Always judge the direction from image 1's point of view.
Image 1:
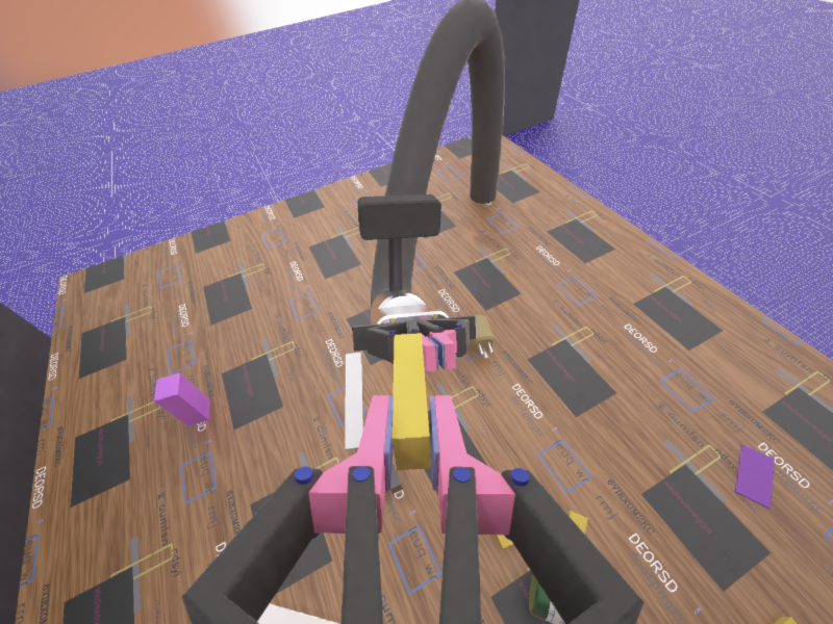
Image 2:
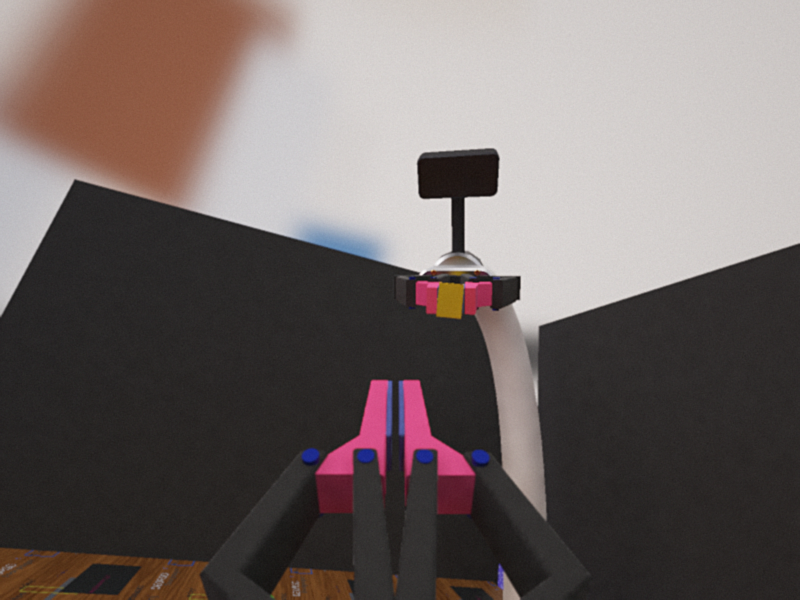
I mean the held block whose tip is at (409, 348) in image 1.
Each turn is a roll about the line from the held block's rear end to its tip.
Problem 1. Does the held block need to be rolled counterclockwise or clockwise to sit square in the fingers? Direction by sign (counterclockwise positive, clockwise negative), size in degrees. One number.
-4
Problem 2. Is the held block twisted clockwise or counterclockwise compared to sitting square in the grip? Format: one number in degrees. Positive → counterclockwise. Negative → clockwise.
+4
